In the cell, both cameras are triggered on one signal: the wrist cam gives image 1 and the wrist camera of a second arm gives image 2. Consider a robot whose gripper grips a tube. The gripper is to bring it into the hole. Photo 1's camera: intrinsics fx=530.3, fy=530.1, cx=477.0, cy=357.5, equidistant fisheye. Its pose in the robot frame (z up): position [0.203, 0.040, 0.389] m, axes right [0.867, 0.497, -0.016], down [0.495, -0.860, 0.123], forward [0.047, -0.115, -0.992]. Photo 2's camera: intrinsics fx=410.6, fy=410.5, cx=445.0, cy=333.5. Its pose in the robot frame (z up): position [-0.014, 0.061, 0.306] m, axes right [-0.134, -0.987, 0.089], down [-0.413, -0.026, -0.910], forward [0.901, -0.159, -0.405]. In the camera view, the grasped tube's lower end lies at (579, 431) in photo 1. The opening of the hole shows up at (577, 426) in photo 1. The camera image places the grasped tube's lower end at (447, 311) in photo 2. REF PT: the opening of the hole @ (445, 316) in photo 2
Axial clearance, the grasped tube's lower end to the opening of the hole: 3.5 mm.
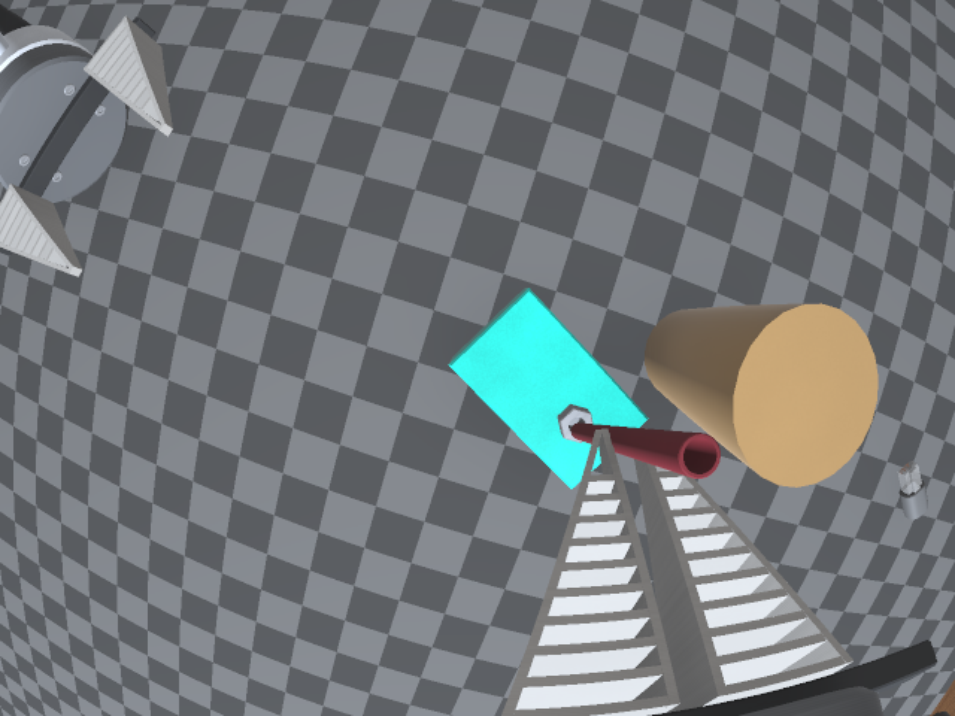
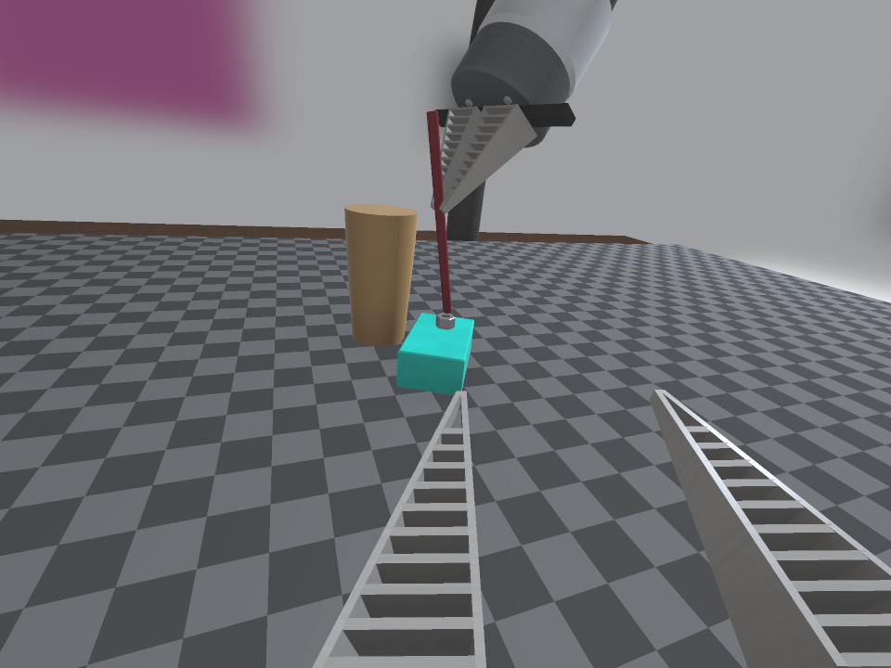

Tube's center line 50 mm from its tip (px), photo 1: (602, 436)
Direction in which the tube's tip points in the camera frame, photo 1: [0.06, 0.11, 0.99]
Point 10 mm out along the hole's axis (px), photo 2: (447, 302)
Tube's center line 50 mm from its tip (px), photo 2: (442, 245)
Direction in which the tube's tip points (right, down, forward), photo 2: [0.07, 0.83, 0.56]
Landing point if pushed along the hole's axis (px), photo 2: (447, 315)
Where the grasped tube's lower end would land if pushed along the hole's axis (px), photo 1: (577, 428)
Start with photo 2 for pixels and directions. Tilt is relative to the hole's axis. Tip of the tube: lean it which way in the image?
Left
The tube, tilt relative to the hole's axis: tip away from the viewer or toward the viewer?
Away
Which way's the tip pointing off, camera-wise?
Away from the camera.
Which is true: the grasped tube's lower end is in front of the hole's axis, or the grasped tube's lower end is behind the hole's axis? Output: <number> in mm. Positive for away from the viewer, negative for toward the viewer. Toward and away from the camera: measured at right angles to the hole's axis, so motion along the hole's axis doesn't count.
+0.7
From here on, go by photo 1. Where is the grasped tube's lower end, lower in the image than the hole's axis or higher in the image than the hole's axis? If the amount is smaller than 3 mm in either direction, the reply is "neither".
neither
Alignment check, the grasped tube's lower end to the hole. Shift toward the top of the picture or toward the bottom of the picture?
Up
